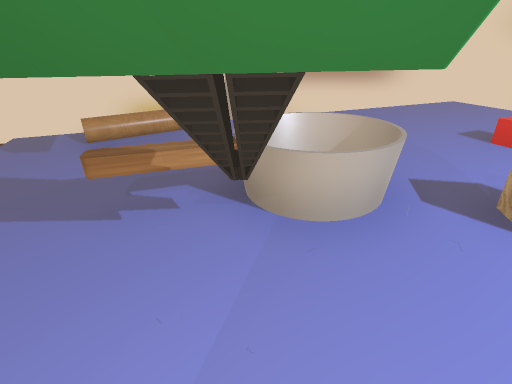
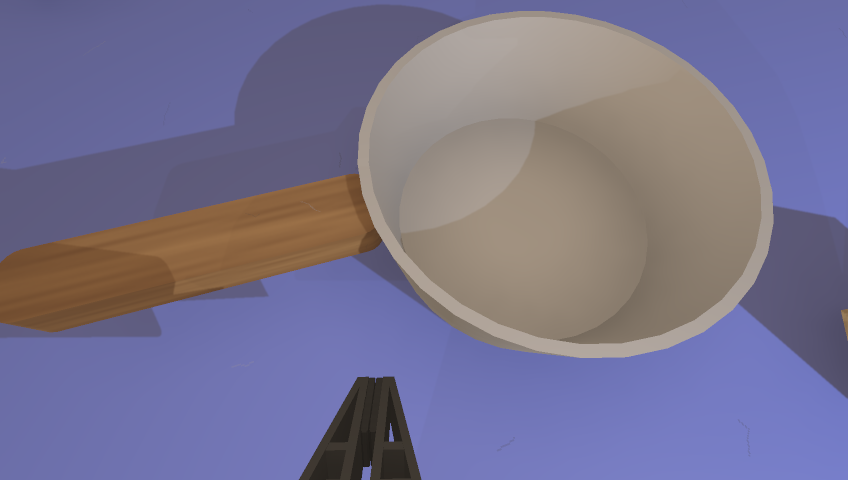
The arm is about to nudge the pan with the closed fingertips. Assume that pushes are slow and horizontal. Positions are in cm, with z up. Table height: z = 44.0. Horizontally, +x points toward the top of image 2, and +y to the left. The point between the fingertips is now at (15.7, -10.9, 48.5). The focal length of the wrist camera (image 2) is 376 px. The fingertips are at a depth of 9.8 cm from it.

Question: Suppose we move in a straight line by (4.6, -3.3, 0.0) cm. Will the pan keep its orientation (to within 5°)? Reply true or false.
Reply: true

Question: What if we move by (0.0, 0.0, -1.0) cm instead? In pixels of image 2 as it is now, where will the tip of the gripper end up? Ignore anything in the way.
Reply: (380, 394)
